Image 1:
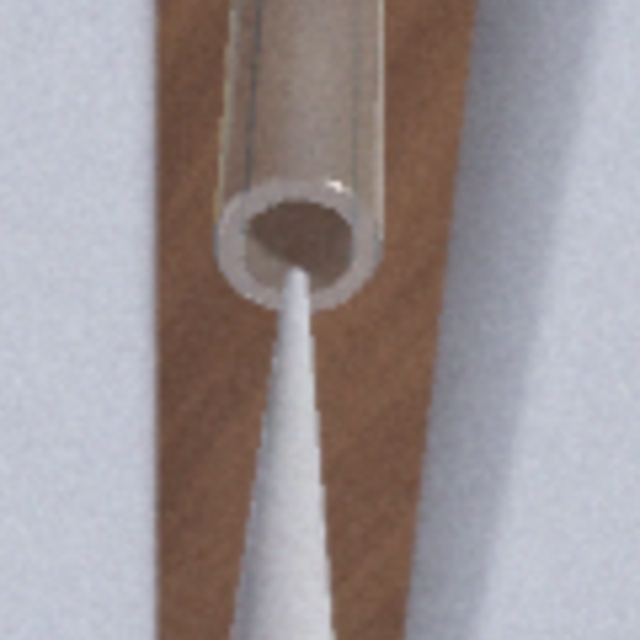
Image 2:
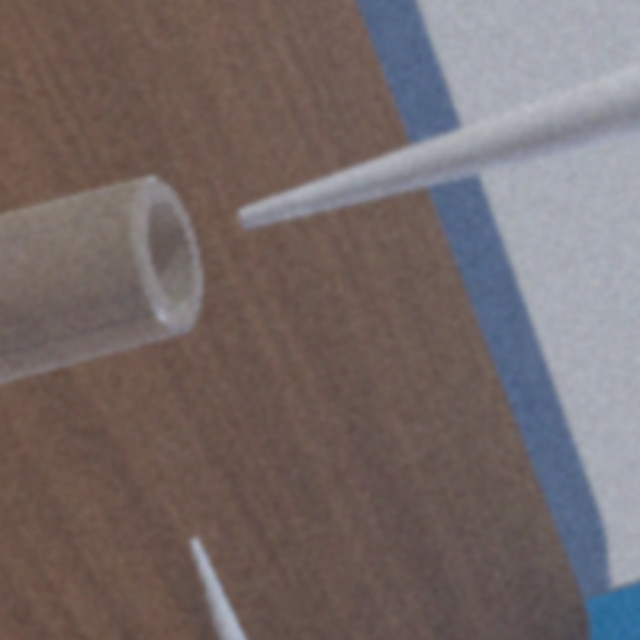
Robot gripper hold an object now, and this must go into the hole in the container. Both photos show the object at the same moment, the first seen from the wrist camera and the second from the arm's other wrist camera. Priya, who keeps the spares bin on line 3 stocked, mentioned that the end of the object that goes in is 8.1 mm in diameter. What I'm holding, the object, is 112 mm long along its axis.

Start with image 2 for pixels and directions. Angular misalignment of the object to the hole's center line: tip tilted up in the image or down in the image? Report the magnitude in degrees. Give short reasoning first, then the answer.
Tip at (243, 218)
30 mm back along its center line: (594, 113)
If it were straight, that would be at (599, 124)
The difference has a component of 11.4 px up in the image
At about 11.56 px/mm, that's 11.4 / 11.56 = 1.0 mm
Its rear end leans asin(1.0 / 30) = 2° that way, so its tip points down in the image
Final answer: down, 2°
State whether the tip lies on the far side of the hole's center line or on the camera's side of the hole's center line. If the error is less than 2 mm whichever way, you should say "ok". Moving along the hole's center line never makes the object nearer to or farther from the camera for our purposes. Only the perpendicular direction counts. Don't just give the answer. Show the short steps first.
Image 2: tip at (243, 218), hole at (171, 253)
Image 1: tip at (295, 278), hole at (297, 248)
Let g be the gap along the axis, d the offset away from image 2's camera, and s the offset downward in image 2
s ≈ -1.3 mm
In image 2 it looks 5.7 mm out along the axis: 0.94 g + 0.33 d = 5.7
In image 1 it looks -0.1 mm across the axis (right is positive): 0.49 d - 0.87 s = -0.1
Solving: g = 6.9 mm, d = -2.5 mm
Final answer: camera's side
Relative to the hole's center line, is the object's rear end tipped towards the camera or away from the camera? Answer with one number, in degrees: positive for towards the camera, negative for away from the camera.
3
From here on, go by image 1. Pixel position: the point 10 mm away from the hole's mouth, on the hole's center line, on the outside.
(294, 333)
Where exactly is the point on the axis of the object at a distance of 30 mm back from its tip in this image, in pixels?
(285, 542)
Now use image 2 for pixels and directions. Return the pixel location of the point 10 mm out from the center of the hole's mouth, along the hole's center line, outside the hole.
(293, 220)
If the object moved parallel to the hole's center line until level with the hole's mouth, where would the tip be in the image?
(157, 241)
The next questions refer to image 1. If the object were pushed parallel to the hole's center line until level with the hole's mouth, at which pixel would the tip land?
(298, 220)
